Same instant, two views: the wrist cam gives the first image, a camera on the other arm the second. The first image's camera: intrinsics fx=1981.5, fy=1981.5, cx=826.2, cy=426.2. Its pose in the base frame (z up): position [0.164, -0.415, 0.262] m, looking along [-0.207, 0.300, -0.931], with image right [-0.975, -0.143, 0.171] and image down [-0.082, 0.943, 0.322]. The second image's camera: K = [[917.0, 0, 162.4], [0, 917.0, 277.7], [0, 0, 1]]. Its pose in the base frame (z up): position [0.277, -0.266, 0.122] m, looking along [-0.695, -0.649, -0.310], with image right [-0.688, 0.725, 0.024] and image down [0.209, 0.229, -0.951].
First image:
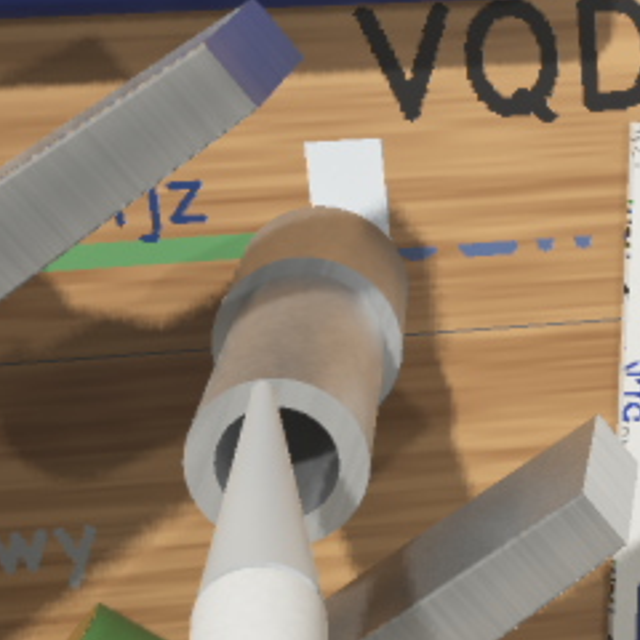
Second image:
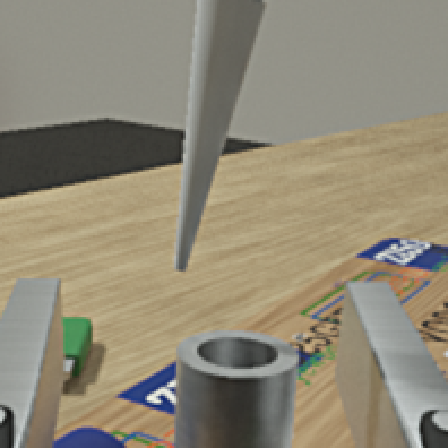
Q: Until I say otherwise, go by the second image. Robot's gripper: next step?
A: Swing the gripped nozzle's tail end 8.8 deg left, pivoting on its leading end. Move the gripped nozzle 9 mm right and 6 mm to the near side. Then slide it straight in.
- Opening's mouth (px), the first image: (277, 464)
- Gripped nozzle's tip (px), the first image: (263, 390)
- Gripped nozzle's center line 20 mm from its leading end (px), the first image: (261, 491)
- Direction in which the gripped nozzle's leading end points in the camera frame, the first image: [-0.24, -0.44, 0.86]
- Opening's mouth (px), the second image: (237, 352)
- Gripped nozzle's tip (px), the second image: (179, 269)
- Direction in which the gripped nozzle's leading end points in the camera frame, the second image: [-0.17, 0.93, 0.32]
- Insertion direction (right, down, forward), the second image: [-0.02, 0.95, 0.31]
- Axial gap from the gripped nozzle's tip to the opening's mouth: 11 mm
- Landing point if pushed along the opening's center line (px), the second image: (177, 333)
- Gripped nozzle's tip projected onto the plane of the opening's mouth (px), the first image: (273, 357)

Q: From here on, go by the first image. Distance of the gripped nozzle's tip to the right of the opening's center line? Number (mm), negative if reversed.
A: -3

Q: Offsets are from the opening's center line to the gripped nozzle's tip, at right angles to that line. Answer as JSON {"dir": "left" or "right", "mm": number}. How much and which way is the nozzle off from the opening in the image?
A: {"dir": "left", "mm": 3}

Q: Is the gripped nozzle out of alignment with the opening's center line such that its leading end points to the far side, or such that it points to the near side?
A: Near side

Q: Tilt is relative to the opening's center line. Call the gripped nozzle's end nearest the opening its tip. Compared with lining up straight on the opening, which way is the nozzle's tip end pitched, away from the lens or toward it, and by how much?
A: Toward the lens, 6.0°
